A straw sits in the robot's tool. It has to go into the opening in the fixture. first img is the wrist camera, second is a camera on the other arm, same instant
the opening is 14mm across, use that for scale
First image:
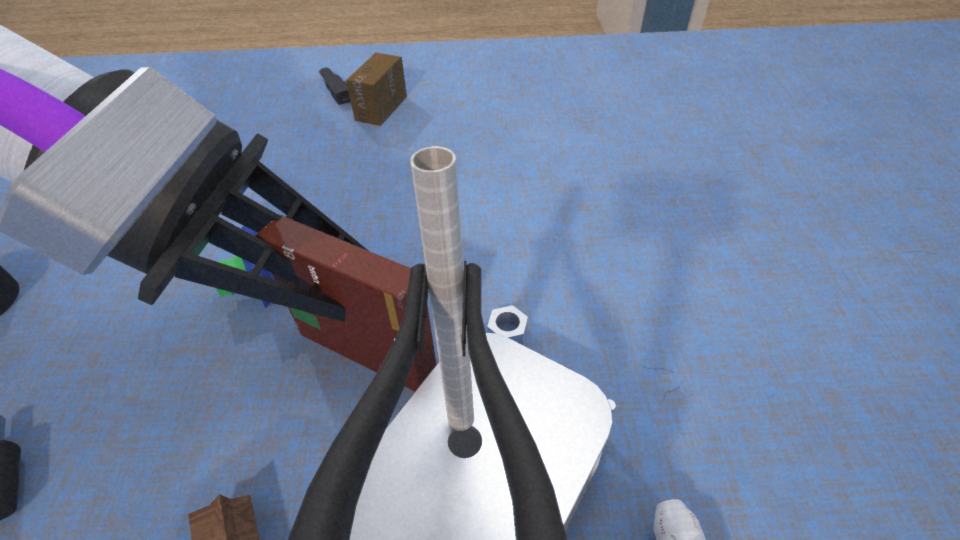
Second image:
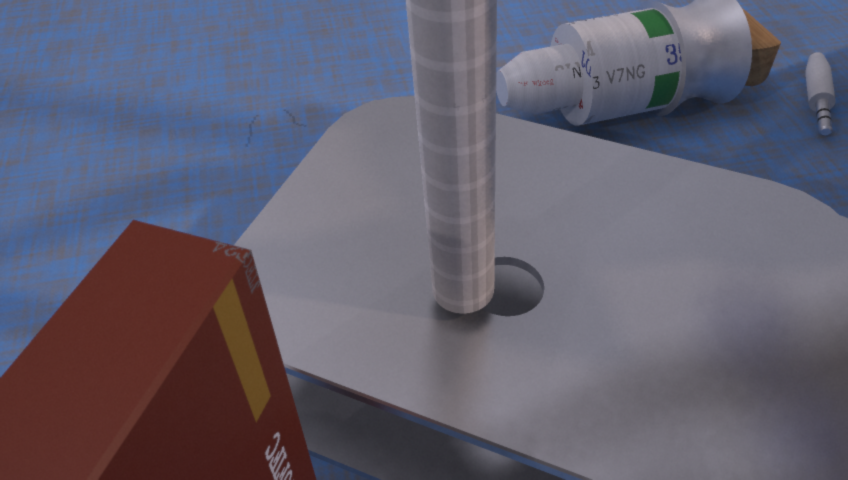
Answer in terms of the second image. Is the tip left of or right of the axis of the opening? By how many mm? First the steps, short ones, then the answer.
Tip at (463, 288), opening at (505, 285)
Gap along the axis ≈ 3.1 mm
Pushed straight in, it lands at (462, 299)
Its miss has a component of 41.8 px left
Scale that way ≈ 5.54 px/mm
Offset = 41.8 / 5.54 = 7.5 mm
Final answer: Left, 7.5 mm
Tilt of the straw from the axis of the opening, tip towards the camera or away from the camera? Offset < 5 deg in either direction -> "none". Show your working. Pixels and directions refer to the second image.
If it were straight, the straw would be seen about 39° from end-on
It's seen about 38° from end-on
Its top leans 39 - 38 = 1° towards the camera, so its tip points away from the camera
Final answer: none
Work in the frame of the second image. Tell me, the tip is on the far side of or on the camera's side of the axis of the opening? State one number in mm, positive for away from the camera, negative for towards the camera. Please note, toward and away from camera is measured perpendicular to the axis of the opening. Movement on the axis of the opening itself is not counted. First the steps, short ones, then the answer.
The second image: tip at (463, 288), opening at (505, 285)
The first image: tip at (461, 418), opening at (465, 441)
Let g be the gap along the axis, d the offset away from the second image's camera, and s the offset to the right in the second image
s ≈ -7.6 mm
In the second image it looks -1.3 mm out along the axis: 0.63 g + 0.77 d + 0.03 s = -1.3
In the first image it looks -0.8 mm across the axis (right is positive): 0.93 d - 0.37 s = -0.8
Solving: g = 3.0 mm, d = -3.9 mm
Final answer: -3.9
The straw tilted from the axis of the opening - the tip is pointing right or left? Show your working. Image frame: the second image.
Tip at (463, 288)
50 mm back along its center line: (453, 45)
If it were straight, that would be at (471, 40)
The difference has a component of 17.6 px left
At about 7.88 px/mm, that's 17.6 / 7.88 = 2.2 mm
Its top leans asin(2.2 / 50) = 3° that way, so its tip points right
Final answer: Right
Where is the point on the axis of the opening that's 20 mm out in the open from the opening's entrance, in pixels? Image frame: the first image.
(462, 418)
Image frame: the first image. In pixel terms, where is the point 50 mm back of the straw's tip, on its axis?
(453, 344)
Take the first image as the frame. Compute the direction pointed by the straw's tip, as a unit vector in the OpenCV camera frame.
[0.03, 0.70, 0.71]
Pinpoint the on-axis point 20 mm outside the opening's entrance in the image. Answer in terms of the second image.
(513, 207)
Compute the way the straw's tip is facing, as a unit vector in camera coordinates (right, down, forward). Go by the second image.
[0.06, 0.66, 0.75]
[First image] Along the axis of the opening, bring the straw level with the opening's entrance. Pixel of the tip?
(461, 421)
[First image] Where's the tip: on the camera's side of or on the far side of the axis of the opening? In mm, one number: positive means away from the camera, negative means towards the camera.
8.5
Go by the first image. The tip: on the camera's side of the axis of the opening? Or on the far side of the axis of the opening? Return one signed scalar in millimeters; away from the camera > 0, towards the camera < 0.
8.5
